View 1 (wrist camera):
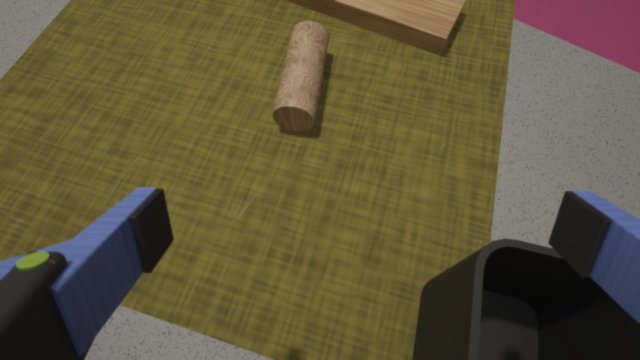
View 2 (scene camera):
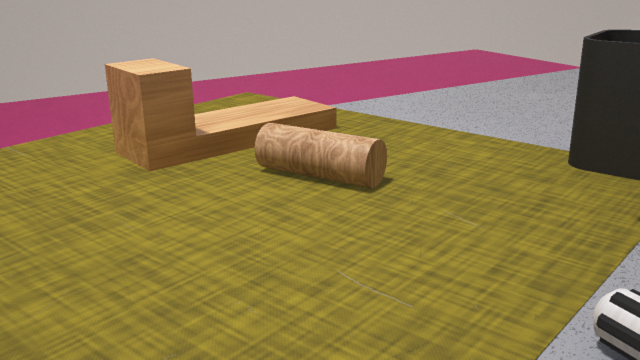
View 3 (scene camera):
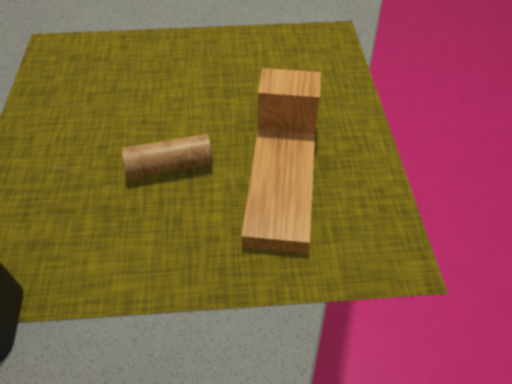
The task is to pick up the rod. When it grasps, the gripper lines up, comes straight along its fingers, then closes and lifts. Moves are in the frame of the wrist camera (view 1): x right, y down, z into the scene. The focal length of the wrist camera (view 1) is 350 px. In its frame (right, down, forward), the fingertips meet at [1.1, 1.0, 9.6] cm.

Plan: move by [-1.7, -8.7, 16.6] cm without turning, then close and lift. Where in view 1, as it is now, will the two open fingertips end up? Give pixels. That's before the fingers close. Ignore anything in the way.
[241, 76] and [382, 76]

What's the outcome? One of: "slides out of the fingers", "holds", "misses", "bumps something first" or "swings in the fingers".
holds
